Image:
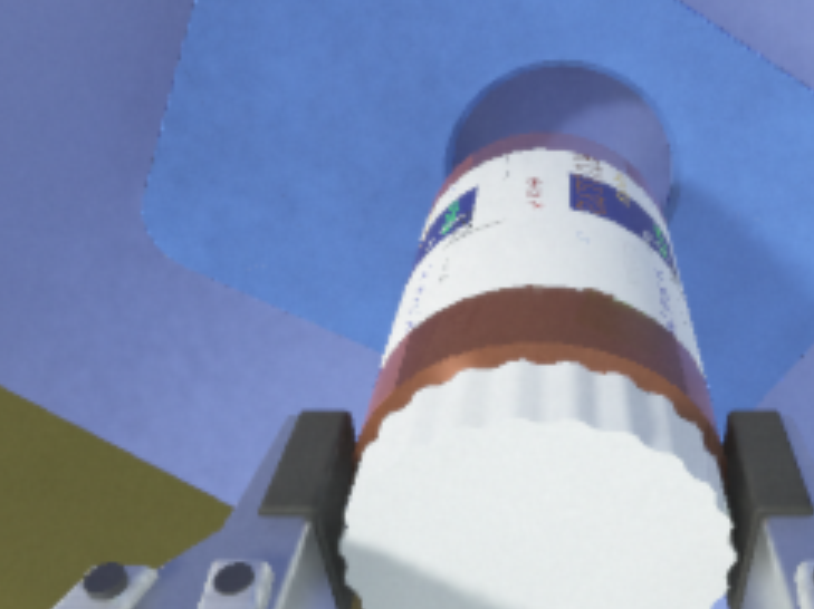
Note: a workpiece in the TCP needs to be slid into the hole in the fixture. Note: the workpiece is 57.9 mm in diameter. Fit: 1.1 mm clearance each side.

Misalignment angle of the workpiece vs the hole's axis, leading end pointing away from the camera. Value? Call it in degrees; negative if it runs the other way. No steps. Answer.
0

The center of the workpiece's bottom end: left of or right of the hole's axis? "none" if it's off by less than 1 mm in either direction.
Left

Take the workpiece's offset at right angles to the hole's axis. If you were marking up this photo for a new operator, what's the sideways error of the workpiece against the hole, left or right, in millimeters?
Left, 3.8 mm

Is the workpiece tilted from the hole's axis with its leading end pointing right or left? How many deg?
0°

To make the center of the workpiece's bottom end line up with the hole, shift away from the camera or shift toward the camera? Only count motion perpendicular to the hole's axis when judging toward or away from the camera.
Toward
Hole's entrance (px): [562, 185]
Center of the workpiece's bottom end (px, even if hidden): [546, 248]
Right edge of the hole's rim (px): [673, 186]
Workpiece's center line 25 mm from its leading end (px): [545, 301]
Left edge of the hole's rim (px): [450, 183]
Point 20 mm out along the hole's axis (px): [562, 216]
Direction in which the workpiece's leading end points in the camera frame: [0.00, -0.61, 0.79]
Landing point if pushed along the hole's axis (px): [548, 199]
